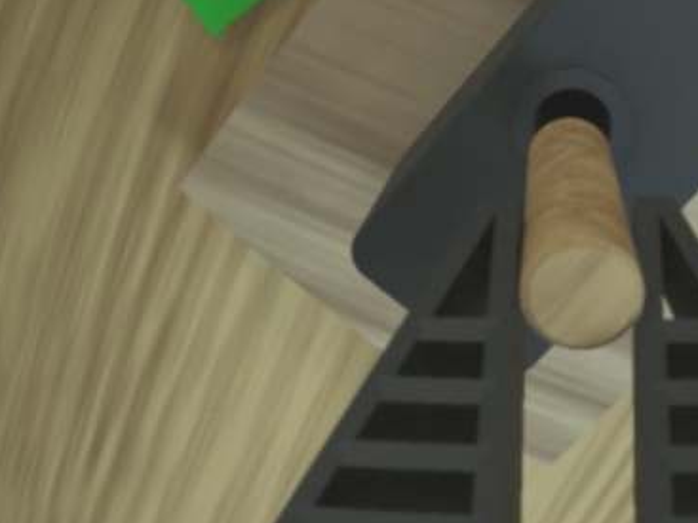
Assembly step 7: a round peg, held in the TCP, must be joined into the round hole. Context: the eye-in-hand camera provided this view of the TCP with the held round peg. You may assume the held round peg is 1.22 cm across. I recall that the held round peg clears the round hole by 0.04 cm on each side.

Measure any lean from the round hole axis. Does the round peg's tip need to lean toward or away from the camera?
It needs to lean toward the camera.
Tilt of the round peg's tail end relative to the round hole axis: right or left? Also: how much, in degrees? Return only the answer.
2° right
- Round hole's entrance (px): (572, 126)
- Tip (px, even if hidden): (569, 156)
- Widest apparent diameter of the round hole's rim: 79 px
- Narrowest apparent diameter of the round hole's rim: 76 px
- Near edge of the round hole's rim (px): (574, 88)
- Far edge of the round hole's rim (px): (569, 164)
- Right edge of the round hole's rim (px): (611, 129)
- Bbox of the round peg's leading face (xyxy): [534, 122, 603, 189]
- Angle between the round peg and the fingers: 41°
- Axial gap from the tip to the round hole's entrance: 15.9 mm
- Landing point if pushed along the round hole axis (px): (571, 128)
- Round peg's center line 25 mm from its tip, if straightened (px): (565, 213)
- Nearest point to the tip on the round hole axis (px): (570, 154)
